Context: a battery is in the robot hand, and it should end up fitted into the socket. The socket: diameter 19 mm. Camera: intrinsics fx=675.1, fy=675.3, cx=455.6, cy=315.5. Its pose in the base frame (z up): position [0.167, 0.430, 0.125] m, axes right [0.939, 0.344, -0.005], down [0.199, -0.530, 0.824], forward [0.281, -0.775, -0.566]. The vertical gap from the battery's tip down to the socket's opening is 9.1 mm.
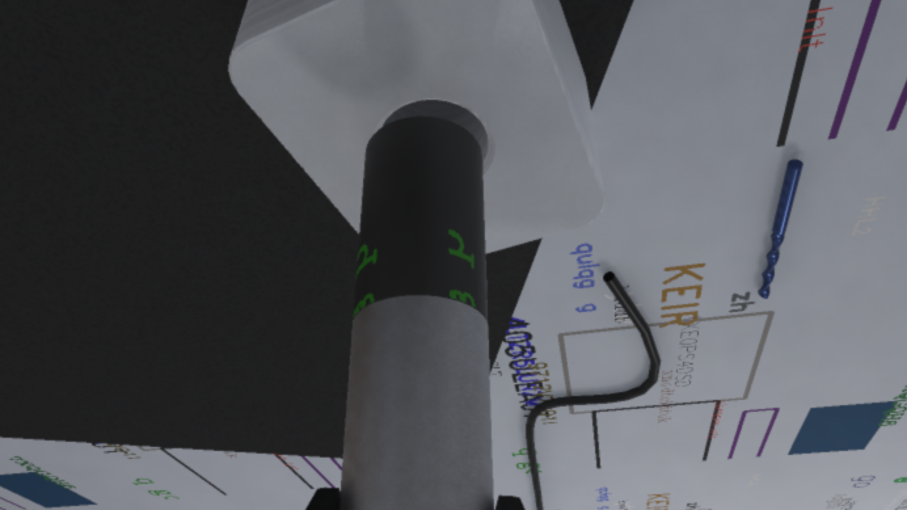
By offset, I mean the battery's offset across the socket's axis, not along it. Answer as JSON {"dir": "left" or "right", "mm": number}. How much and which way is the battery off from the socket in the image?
{"dir": "left", "mm": 1.5}
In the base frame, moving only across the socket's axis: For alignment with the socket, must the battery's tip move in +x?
yes
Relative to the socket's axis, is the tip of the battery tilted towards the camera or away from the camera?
towards
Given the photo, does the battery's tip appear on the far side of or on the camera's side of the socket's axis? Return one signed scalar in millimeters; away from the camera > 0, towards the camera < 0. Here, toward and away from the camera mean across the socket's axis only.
-6.5
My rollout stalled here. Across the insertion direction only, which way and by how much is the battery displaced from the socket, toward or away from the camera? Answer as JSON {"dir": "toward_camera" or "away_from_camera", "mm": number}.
{"dir": "toward_camera", "mm": 6.5}
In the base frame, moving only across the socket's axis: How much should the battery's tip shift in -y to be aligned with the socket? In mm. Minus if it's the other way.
5.8
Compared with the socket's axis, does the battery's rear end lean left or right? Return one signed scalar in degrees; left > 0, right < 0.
-1
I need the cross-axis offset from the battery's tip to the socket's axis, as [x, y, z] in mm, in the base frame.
[3.3, -5.8, 0.0]
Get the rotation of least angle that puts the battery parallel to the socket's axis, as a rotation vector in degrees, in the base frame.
[-6, -3, 0]
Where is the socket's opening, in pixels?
(433,149)
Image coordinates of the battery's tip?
(424,157)
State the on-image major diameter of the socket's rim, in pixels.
110 px
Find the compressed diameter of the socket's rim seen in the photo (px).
84 px
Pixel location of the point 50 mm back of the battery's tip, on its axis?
(417,473)
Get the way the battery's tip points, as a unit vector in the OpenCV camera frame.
[-0.01, -0.88, 0.47]
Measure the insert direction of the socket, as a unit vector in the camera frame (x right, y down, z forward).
[0.01, -0.82, 0.57]
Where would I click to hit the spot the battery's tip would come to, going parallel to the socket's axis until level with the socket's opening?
(425,118)
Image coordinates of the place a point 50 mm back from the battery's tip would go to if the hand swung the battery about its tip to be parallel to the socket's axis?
(410,458)
